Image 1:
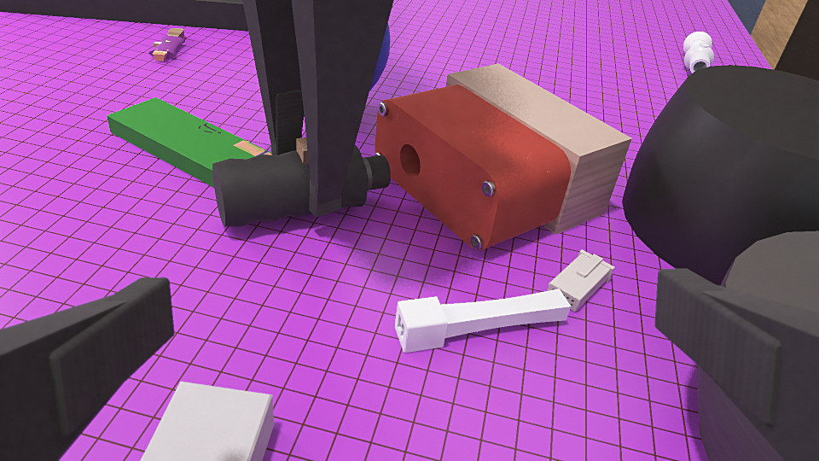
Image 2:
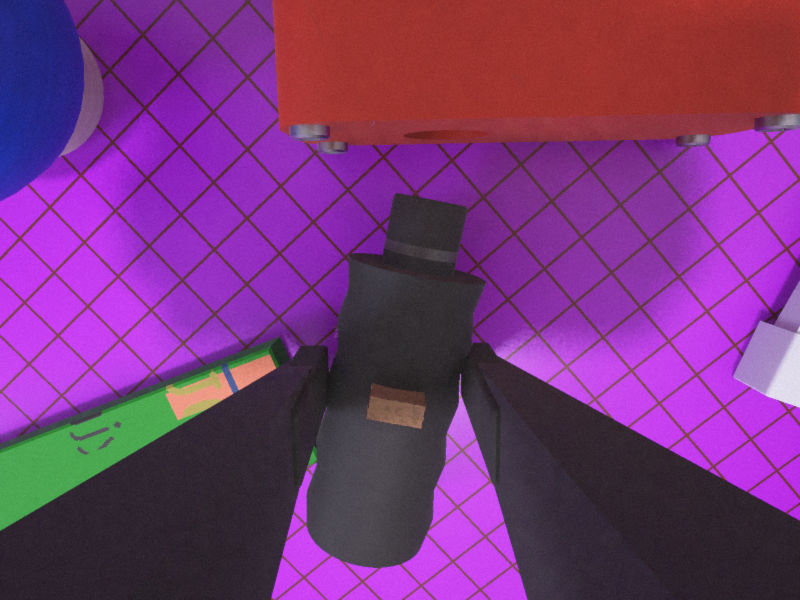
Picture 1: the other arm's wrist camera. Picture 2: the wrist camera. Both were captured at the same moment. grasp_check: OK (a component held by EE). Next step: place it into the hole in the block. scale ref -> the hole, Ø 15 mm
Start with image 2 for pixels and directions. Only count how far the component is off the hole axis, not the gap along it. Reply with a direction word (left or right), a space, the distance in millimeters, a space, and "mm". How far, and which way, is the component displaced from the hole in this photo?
left 2.6 mm
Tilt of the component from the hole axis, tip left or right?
Right
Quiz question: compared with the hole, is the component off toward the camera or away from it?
Away from it
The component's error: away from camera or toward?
Away from the camera.
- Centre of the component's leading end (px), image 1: (384, 171)
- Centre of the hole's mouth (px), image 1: (409, 161)
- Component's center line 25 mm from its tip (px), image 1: (328, 179)
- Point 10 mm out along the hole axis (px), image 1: (391, 166)
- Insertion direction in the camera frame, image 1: [0.80, -0.29, 0.52]
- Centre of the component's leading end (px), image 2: (431, 199)
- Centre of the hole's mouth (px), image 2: (445, 135)
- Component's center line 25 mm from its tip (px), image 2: (405, 327)
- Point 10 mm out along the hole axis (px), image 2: (445, 192)
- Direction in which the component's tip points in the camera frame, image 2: [0.19, -0.96, -0.19]
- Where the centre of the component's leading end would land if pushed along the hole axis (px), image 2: (430, 137)
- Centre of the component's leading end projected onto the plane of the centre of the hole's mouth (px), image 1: (405, 165)
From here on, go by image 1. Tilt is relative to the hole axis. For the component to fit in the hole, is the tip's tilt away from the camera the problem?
No
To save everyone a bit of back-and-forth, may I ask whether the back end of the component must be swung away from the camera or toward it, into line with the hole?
Toward
